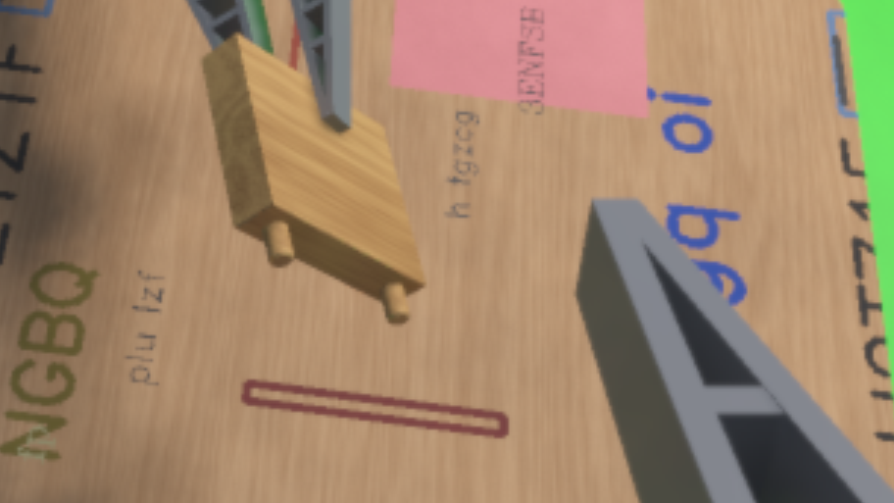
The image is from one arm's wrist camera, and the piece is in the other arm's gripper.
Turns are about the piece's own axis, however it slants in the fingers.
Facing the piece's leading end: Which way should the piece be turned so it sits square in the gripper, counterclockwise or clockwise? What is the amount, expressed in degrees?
clockwise, 7 degrees

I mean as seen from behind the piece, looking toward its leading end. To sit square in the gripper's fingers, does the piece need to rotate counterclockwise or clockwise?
counterclockwise

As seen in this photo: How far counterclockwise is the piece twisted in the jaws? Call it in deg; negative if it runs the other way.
+7

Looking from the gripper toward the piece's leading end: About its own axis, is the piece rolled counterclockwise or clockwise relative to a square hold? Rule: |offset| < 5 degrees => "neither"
clockwise
